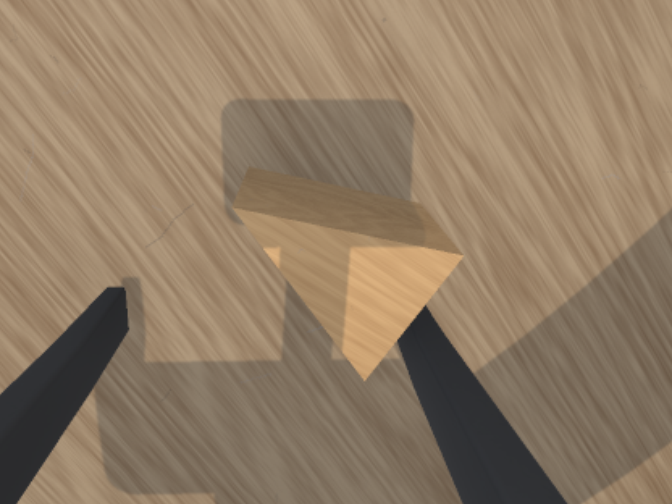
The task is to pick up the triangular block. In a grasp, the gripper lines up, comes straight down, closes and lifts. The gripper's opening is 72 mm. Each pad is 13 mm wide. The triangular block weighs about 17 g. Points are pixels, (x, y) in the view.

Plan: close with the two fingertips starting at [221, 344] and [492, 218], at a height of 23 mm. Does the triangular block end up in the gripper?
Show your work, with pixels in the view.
Way in: clear.
The fingers overlap it by 12 mm from their tips.
Width at the pads: 34 mm
Once gripped, the pads press on it head-on.
Weight: about 17 g
Center of mass: [346, 249], 8 mm horizontally from the middle of where it's gripped
The pads can hold that.
Answer: Yes.
